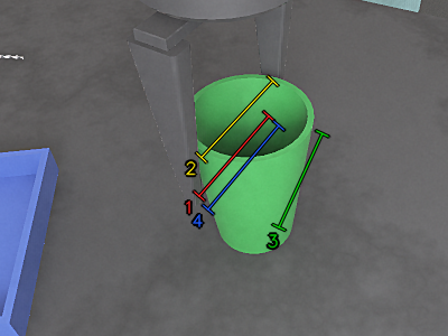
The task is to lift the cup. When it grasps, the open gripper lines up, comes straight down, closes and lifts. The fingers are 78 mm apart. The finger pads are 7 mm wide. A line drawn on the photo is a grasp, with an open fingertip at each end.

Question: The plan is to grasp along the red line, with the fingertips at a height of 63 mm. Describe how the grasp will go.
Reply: It's held firmly, and lifts cleanly.
